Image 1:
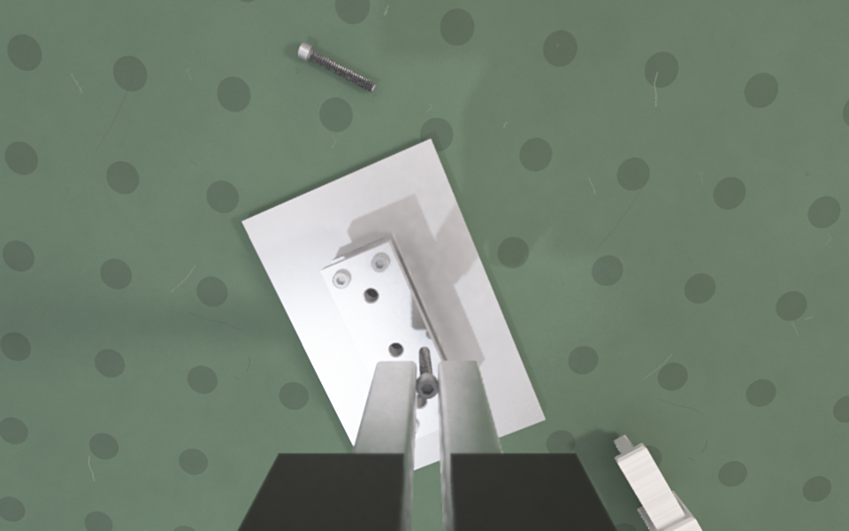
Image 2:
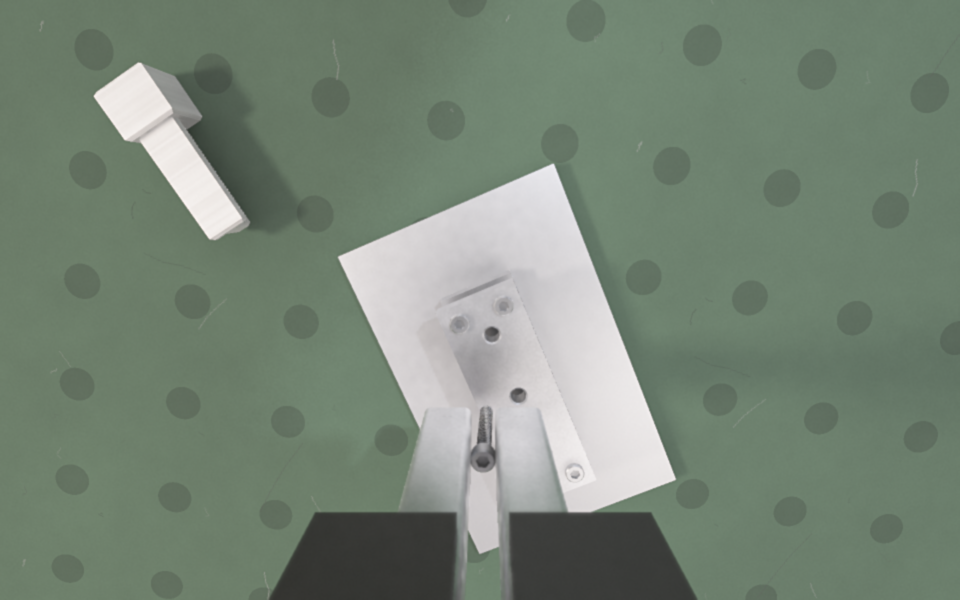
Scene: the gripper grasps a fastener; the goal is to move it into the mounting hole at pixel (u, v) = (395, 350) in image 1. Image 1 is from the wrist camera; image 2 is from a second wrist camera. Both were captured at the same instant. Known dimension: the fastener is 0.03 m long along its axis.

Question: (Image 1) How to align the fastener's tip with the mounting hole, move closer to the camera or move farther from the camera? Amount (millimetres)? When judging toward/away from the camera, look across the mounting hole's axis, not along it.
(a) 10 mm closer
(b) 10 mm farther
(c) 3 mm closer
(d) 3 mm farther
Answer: d

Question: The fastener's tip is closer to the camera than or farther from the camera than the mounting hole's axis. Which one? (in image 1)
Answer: closer

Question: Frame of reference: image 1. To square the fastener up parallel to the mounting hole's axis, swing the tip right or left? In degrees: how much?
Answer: 2 degrees right

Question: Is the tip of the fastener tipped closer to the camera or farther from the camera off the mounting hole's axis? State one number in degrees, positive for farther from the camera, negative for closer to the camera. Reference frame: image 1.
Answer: 1

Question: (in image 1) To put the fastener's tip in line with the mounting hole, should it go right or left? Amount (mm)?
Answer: 10 mm left

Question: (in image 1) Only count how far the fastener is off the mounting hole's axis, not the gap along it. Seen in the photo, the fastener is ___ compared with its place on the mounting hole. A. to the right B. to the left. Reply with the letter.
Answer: A
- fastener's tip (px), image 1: (424, 351)
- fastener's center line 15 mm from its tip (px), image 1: (425, 368)
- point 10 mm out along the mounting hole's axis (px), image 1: (393, 361)
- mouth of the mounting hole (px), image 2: (518, 396)
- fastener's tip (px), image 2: (486, 411)
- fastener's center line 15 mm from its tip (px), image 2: (484, 434)
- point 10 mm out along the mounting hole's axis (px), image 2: (520, 408)
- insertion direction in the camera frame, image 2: [0.00, -0.19, 0.98]
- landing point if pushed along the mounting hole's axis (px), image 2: (486, 402)
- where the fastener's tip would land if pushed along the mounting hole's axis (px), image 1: (424, 344)

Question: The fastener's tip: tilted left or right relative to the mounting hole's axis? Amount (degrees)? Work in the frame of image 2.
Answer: 2 degrees right

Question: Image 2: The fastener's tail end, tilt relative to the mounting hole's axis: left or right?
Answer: left
